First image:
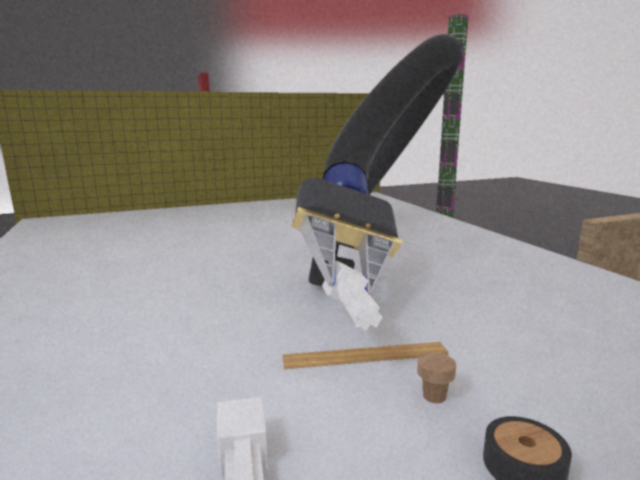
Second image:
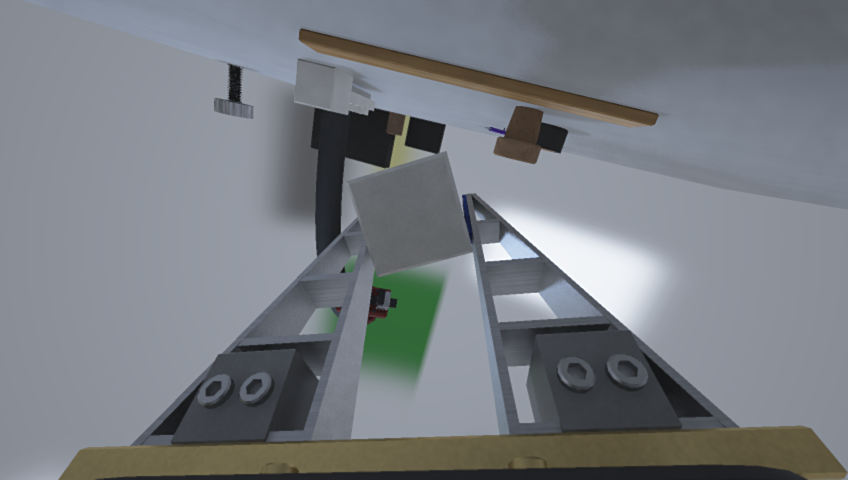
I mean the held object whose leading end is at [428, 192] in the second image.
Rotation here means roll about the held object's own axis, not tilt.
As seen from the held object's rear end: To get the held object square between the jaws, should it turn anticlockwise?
no

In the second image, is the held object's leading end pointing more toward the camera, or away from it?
away

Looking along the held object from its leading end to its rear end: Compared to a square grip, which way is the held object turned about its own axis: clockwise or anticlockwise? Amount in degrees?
clockwise, 10°

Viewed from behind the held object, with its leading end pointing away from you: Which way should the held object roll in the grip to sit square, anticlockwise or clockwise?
clockwise

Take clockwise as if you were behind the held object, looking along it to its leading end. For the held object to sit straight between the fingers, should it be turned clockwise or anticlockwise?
clockwise
